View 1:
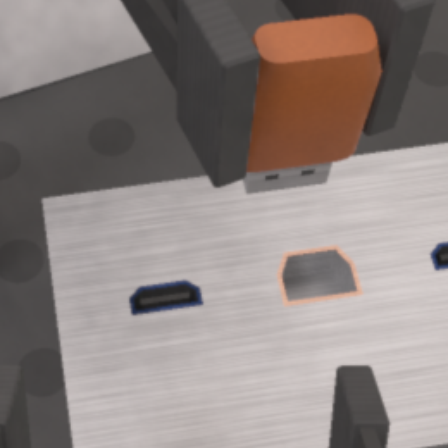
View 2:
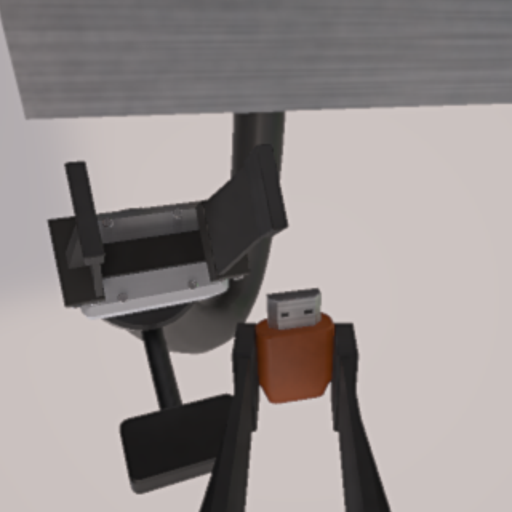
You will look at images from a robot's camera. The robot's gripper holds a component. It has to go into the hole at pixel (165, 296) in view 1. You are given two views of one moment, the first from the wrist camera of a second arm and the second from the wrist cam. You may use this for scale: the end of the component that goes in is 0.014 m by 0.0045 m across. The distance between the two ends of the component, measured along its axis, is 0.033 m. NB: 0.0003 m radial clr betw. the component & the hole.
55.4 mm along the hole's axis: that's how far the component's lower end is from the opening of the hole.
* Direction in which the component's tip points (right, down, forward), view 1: [-0.04, 0.44, 0.90]
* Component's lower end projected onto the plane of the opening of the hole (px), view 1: (255, 316)

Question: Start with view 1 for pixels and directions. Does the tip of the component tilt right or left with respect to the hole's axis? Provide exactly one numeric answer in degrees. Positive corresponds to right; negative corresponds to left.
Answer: -1
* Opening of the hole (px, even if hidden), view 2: (207, 68)

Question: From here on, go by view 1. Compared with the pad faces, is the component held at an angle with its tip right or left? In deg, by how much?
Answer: 0°
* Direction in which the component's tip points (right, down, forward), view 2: [-0.01, -0.84, -0.54]
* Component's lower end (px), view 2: (294, 294)
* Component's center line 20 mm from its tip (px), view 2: (295, 356)
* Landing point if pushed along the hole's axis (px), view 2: (301, 59)

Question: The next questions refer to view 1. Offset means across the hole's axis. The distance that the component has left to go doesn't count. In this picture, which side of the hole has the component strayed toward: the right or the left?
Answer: It has strayed toward the right.

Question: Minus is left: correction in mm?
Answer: -20.8 mm
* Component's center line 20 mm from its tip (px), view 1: (301, 101)
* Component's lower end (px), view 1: (283, 178)
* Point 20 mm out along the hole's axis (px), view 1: (164, 254)

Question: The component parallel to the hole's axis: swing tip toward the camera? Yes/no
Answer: No

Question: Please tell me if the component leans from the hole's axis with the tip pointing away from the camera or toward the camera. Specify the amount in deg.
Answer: 2° toward
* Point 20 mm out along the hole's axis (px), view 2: (213, 176)

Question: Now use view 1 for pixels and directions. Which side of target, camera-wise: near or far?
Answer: Near.

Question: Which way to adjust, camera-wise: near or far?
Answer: Far.

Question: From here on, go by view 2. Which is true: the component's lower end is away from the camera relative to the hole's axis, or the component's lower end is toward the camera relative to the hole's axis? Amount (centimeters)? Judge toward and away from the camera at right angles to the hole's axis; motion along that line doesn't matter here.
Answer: 1.13 cm away

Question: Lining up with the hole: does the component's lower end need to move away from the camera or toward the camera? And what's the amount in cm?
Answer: 1.13 cm toward

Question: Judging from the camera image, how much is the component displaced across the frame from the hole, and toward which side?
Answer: 17.7 mm toward the right

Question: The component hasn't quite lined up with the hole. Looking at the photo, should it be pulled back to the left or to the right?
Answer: It should be pulled back to the left.
